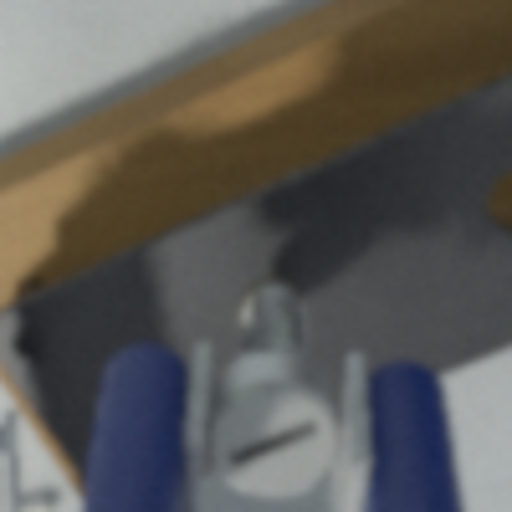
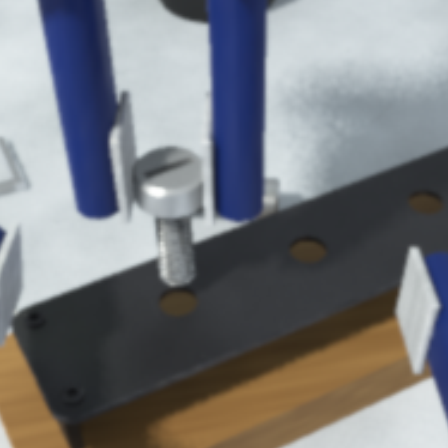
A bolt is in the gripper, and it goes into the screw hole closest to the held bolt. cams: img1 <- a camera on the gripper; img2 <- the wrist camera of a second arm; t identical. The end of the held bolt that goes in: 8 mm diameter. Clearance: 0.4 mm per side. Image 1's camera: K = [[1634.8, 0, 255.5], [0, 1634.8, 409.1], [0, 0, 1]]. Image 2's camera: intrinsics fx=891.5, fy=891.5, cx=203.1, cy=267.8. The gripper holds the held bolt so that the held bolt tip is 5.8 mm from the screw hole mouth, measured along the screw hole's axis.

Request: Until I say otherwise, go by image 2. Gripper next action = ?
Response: Move the bolt 3.2 mm closer to the camera. Then slide it straight in.
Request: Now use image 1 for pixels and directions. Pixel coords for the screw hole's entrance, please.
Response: (274, 310)
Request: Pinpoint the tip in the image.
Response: (275, 309)
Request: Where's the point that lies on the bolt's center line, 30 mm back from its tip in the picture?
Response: (273, 441)
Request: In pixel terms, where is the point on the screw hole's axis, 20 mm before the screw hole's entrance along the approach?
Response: (273, 390)
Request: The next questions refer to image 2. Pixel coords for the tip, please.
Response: (177, 273)
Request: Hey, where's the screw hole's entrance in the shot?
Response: (178, 301)
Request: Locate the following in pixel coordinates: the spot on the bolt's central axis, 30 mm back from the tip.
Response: (168, 169)
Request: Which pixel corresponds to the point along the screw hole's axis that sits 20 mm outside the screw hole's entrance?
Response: (172, 237)
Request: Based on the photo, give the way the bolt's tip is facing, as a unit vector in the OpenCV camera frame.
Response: [0.04, 0.69, 0.72]
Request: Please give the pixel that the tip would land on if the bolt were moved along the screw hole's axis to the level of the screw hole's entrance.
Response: (179, 290)
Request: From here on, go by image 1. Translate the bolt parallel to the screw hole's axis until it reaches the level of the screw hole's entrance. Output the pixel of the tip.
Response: (275, 288)
